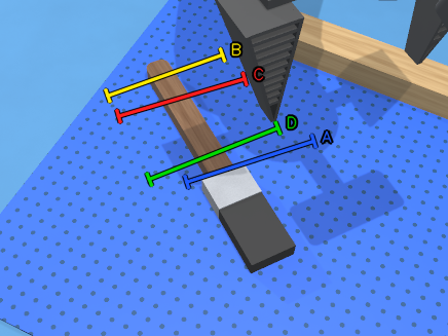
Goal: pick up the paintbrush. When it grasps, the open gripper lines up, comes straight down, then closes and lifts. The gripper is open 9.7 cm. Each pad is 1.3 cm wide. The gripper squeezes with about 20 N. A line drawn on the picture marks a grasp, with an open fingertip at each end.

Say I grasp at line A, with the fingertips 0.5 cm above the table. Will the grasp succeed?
Yes
